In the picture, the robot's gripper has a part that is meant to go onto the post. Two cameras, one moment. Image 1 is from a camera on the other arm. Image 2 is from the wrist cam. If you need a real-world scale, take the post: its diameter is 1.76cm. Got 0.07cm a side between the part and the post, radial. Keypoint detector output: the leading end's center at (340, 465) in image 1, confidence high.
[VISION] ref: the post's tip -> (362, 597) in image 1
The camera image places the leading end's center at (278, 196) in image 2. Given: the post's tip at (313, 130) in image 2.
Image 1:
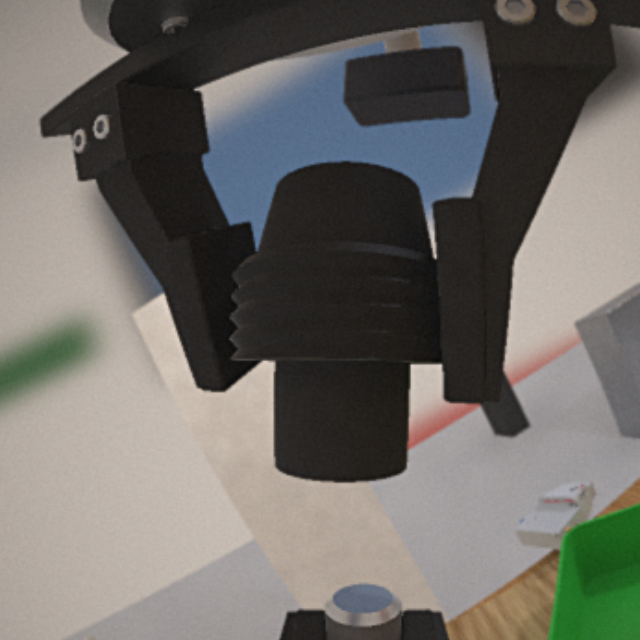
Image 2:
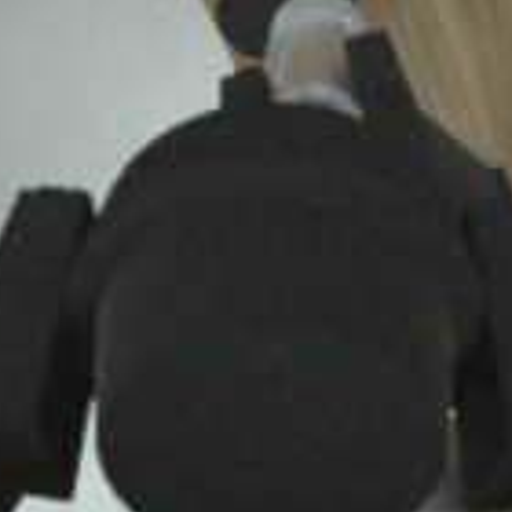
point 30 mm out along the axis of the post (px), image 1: (359, 469)
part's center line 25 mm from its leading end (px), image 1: (343, 344)
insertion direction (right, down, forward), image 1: [0.02, 0.99, 0.10]
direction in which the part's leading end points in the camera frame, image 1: [-0.02, 0.99, 0.12]
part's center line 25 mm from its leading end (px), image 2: (276, 281)
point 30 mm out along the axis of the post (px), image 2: (308, 200)
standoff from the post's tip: 30.5 mm
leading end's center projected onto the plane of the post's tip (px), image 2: (288, 126)
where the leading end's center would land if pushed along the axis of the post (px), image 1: (345, 593)

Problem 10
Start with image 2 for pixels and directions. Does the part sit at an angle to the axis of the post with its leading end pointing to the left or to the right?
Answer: left
